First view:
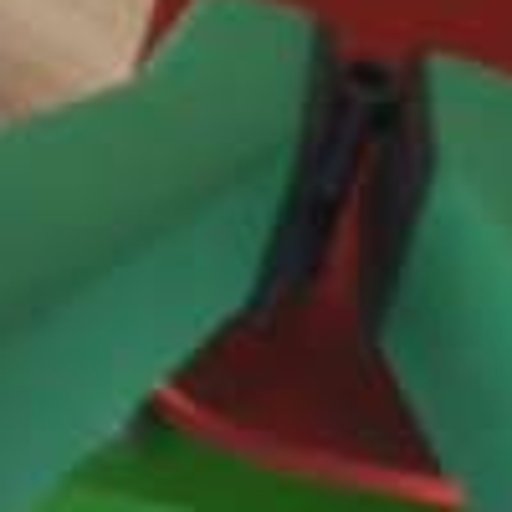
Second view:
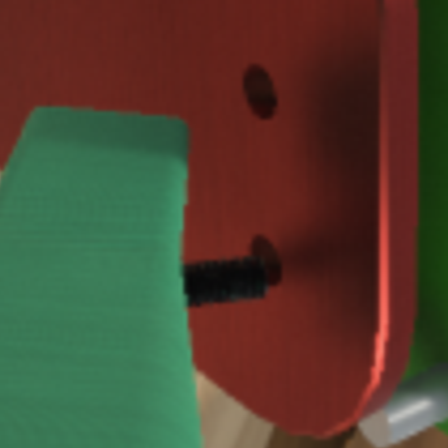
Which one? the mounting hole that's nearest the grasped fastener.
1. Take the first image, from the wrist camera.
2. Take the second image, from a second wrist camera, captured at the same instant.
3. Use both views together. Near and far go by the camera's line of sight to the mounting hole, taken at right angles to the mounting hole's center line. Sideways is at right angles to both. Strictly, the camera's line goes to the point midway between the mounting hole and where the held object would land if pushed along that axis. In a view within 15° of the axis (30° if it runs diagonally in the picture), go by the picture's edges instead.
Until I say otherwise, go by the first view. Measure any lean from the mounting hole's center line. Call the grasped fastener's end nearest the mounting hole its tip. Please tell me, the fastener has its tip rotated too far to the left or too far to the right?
Too far to the left.
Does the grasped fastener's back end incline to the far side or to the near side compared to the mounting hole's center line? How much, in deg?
10.4 degrees to the far side
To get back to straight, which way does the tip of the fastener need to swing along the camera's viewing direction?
Away from the camera
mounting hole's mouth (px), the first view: x=300, y=265
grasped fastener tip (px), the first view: x=295, y=269
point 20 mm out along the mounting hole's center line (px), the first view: x=325, y=114
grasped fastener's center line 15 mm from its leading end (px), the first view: x=345, y=137
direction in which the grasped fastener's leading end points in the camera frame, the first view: [-0.27, 0.79, 0.55]
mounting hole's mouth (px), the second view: x=265, y=261
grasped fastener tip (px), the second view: x=260, y=276
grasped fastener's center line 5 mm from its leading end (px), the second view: x=207, y=282
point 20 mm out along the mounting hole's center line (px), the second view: x=67, y=329
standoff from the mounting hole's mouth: 2 mm
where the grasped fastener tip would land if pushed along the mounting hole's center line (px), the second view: x=276, y=270
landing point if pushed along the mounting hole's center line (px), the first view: x=293, y=281
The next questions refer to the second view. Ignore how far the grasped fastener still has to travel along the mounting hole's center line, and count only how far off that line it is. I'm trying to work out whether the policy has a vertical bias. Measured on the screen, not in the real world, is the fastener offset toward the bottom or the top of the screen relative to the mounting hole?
Bottom
